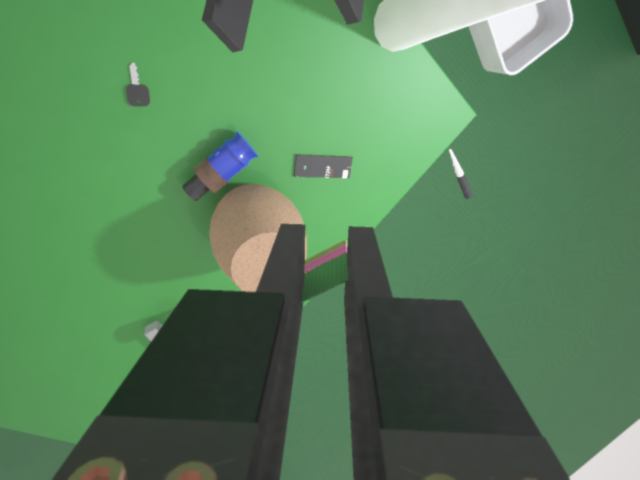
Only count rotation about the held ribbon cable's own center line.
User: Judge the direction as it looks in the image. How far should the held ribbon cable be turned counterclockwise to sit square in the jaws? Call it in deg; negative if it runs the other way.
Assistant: -31
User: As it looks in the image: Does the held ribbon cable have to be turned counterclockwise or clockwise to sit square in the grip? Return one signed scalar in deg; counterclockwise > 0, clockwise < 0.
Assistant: -31
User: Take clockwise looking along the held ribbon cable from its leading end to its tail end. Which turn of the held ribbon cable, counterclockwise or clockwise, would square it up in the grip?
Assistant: counterclockwise
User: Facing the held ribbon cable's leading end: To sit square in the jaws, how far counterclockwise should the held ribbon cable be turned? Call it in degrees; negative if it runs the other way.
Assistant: 31
